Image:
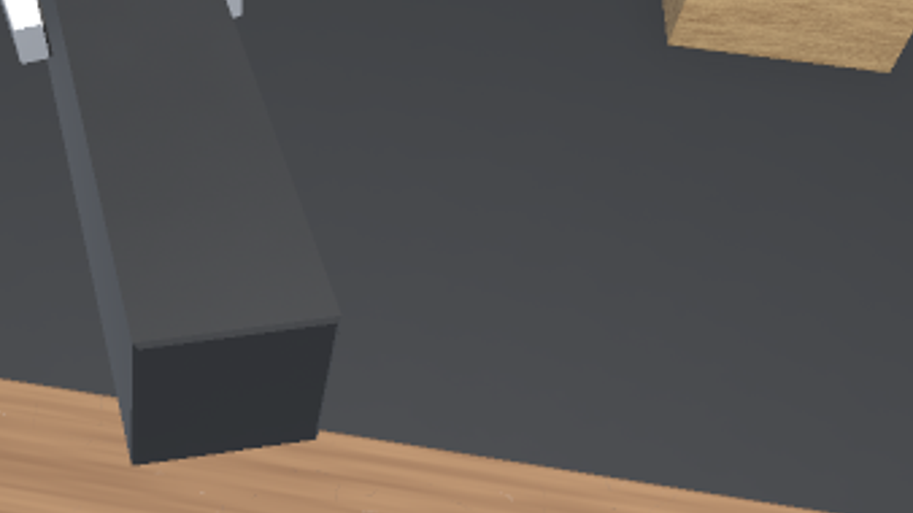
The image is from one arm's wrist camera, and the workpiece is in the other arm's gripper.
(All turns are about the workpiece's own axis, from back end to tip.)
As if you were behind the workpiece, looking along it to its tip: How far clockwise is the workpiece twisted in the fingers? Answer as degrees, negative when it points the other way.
-8
